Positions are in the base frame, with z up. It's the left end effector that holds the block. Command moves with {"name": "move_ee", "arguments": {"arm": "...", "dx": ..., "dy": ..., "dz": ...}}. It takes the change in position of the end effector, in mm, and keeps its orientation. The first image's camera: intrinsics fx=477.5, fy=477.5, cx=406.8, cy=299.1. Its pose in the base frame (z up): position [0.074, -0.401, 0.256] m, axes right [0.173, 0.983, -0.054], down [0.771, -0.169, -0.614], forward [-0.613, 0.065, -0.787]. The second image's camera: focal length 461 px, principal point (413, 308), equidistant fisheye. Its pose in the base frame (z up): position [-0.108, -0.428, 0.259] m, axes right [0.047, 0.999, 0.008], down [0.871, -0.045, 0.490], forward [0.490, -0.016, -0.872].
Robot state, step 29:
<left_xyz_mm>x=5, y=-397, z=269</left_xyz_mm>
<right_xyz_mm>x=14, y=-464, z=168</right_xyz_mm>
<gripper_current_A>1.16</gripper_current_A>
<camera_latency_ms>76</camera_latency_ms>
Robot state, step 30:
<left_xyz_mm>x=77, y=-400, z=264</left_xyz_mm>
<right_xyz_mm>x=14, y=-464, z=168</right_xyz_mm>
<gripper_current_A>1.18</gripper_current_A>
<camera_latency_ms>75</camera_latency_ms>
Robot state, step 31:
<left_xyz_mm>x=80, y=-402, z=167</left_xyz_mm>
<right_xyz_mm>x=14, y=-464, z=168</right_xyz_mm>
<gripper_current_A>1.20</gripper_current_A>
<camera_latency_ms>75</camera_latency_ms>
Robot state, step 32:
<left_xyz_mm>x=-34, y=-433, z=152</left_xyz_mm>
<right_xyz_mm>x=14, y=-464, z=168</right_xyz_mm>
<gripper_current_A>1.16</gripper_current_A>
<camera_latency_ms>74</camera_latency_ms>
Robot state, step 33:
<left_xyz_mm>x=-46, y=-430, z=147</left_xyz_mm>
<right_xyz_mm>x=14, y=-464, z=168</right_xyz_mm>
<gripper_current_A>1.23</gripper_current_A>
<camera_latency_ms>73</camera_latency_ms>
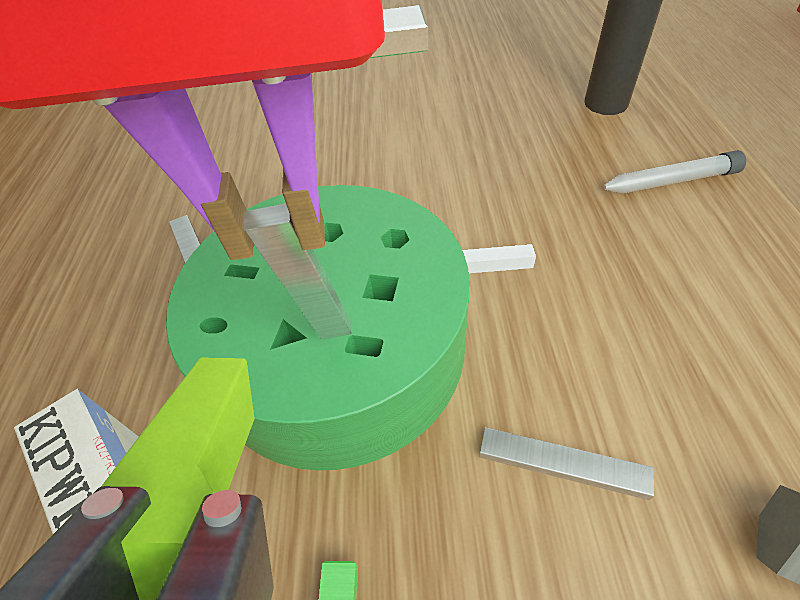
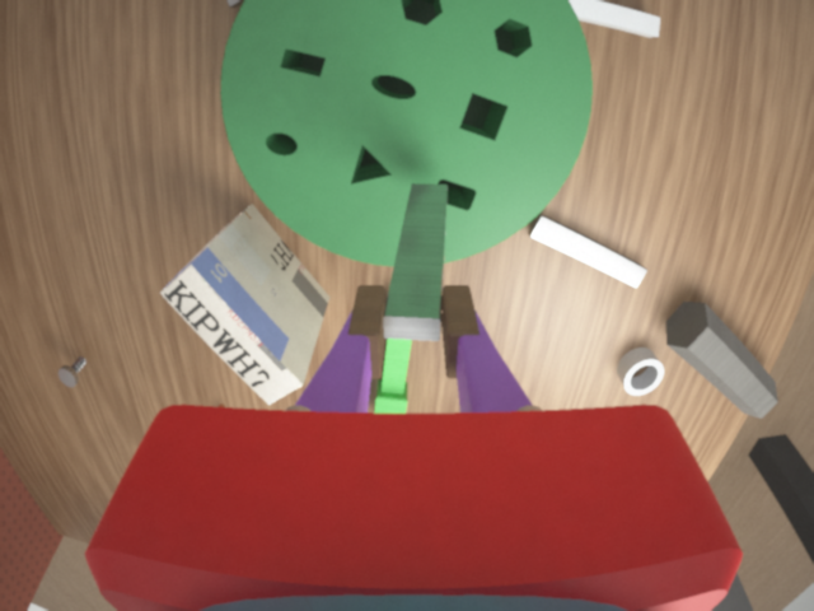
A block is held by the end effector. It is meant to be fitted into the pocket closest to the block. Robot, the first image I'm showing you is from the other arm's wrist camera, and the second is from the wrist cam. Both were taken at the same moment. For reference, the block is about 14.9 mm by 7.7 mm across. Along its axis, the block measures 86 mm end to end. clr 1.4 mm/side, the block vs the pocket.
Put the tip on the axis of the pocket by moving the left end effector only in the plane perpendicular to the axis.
{"name": "move_ee", "arguments": {"arm": "left", "dx": 5, "dy": 12, "dz": 0}}
